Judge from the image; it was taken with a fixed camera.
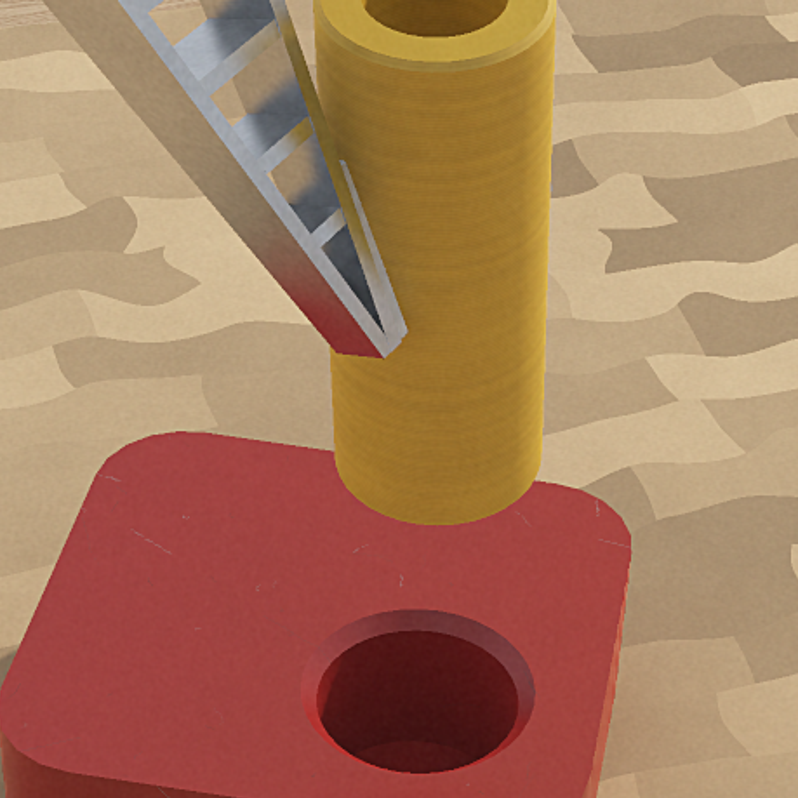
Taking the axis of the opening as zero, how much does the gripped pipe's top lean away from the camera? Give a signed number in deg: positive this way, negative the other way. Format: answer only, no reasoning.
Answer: -5

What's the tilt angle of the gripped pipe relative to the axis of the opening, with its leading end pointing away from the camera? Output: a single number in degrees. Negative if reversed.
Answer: 5

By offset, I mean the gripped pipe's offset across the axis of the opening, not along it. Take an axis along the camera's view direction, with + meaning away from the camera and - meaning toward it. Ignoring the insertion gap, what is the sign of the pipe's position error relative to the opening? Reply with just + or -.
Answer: +

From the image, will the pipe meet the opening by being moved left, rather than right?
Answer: Yes

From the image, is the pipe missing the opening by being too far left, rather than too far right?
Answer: No
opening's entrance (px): (418, 688)
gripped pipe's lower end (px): (438, 451)
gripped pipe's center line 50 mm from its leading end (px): (435, 108)
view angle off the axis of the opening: 45 degrees
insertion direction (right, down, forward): [-0.08, 0.75, 0.65]
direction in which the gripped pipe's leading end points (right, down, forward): [-0.04, 0.70, 0.71]
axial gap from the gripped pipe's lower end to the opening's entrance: 38 mm
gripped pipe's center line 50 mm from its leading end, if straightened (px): (456, 87)
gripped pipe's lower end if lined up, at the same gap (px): (429, 460)
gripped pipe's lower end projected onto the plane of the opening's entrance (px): (427, 679)
